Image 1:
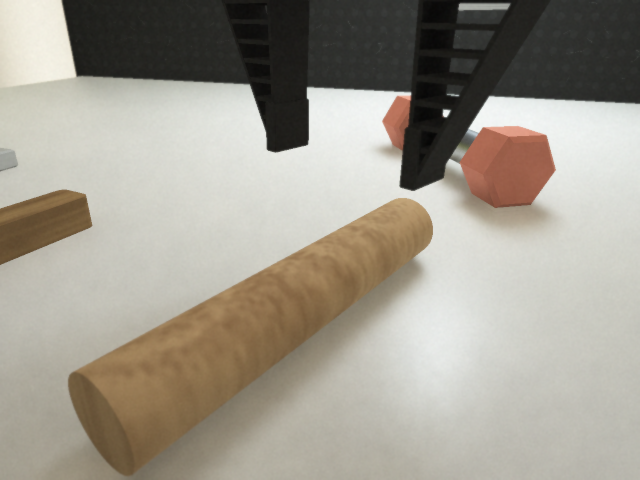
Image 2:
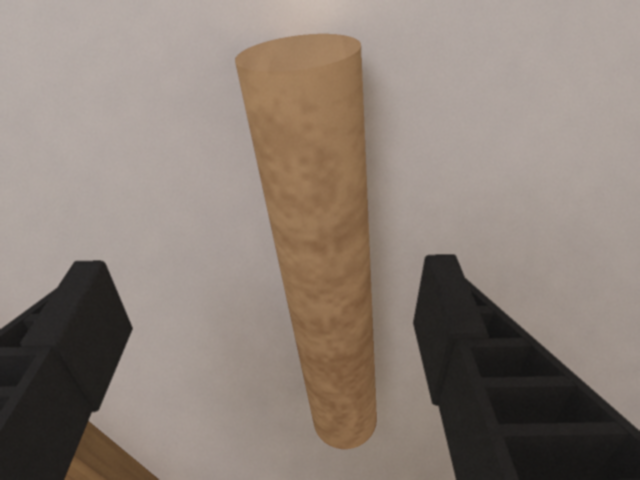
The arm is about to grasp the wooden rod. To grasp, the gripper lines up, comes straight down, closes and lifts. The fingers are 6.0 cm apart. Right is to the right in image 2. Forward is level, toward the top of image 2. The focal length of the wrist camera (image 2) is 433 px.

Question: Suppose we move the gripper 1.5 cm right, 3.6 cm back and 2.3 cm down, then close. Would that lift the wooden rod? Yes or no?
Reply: No

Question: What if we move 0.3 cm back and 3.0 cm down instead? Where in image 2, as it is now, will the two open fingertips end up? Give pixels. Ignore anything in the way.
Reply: [164, 222] and [393, 218]

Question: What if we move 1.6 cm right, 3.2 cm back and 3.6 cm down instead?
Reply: [240, 283] and [431, 280]

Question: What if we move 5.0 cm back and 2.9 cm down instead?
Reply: [195, 339] and [379, 336]

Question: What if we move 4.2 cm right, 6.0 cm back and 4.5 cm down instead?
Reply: [322, 321] and [483, 318]
